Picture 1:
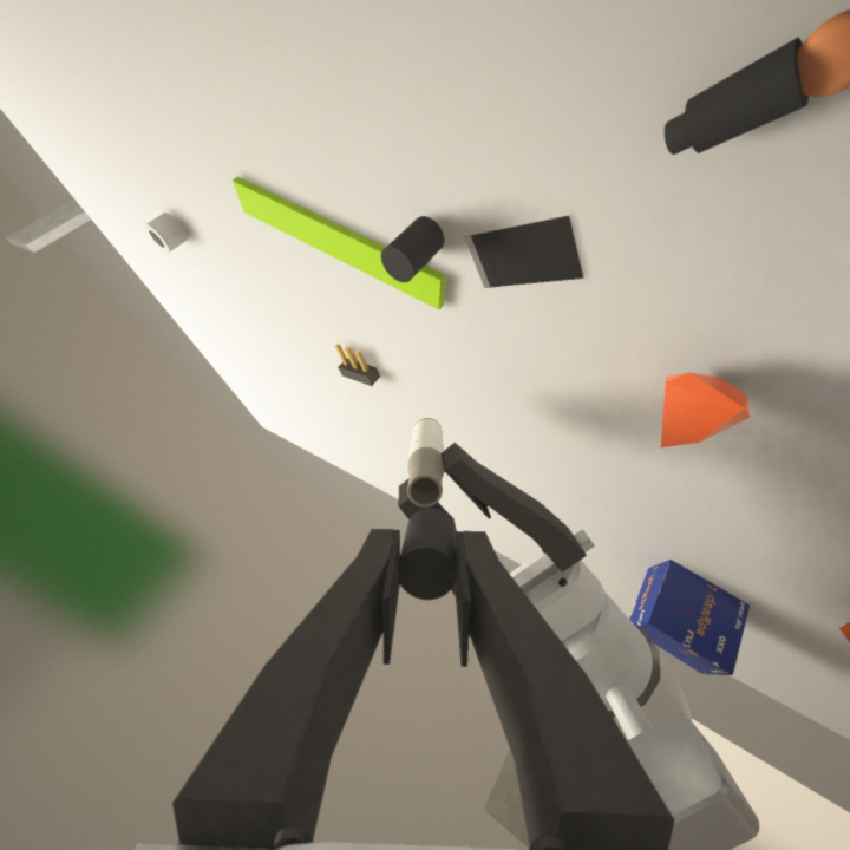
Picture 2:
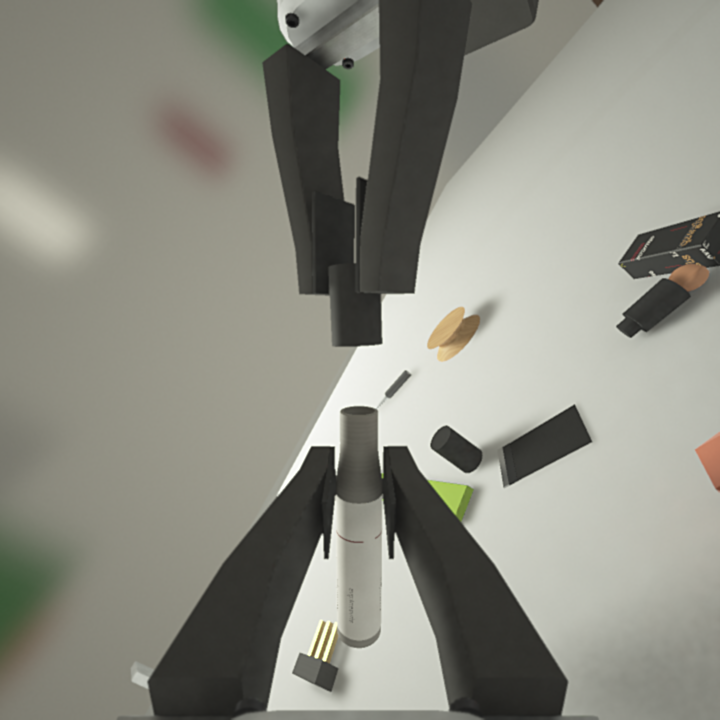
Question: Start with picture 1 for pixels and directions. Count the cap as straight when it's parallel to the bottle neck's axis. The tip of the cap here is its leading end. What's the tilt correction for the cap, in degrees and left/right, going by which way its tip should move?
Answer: 3° left
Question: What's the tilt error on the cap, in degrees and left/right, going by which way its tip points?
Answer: 3° right
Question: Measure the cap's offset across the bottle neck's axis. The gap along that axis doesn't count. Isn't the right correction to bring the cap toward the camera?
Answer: Yes
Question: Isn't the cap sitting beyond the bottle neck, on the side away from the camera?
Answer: Yes
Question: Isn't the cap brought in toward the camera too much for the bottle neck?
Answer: No
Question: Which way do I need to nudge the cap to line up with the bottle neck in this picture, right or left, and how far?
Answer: Left, 3.3 mm
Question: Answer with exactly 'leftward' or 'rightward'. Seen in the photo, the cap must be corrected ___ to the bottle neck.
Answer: leftward
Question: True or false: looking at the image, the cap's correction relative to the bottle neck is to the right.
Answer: False
